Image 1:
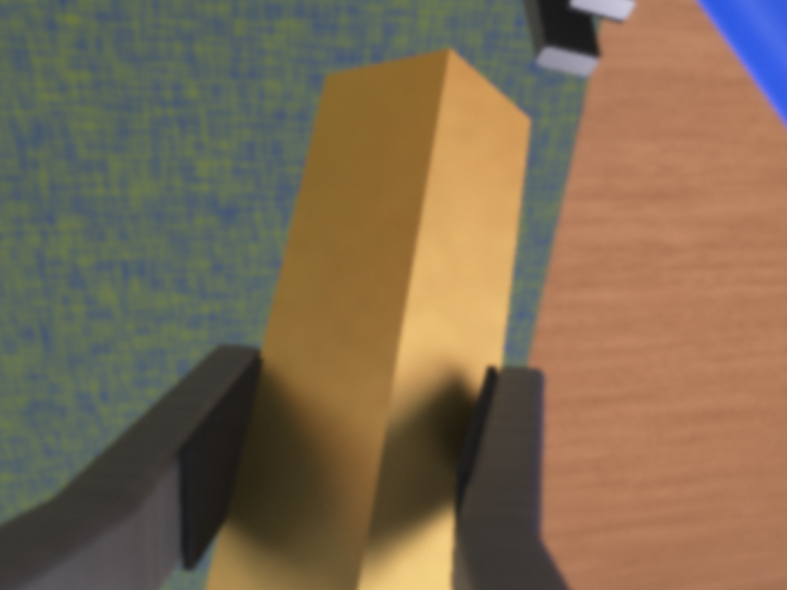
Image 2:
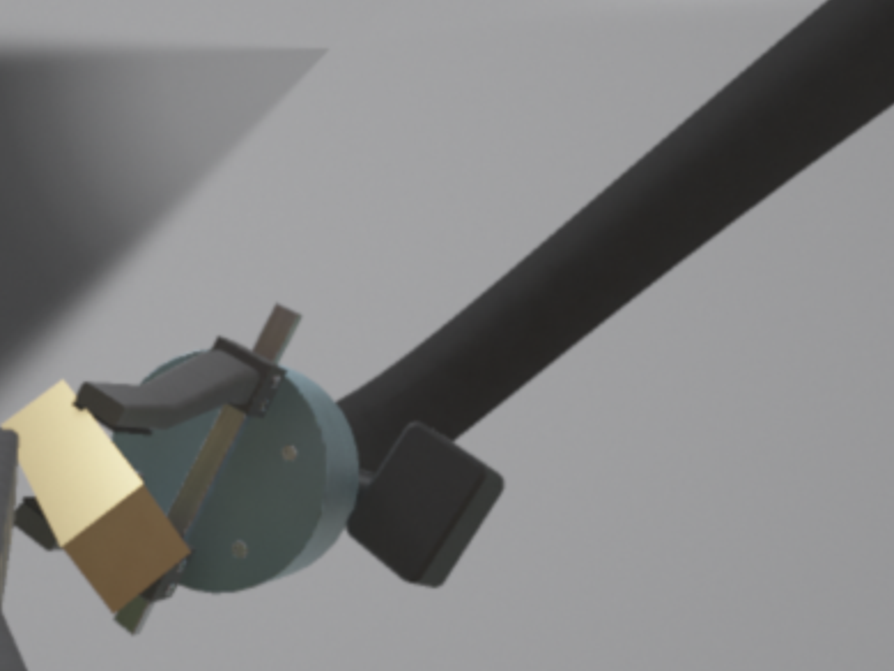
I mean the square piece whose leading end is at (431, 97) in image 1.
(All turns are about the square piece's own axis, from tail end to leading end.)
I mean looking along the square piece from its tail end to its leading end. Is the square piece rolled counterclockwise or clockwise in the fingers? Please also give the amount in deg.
Counterclockwise, 29°
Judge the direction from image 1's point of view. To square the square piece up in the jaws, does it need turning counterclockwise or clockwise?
Clockwise
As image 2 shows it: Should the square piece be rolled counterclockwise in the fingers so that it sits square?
Yes
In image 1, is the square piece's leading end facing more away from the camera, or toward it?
Away
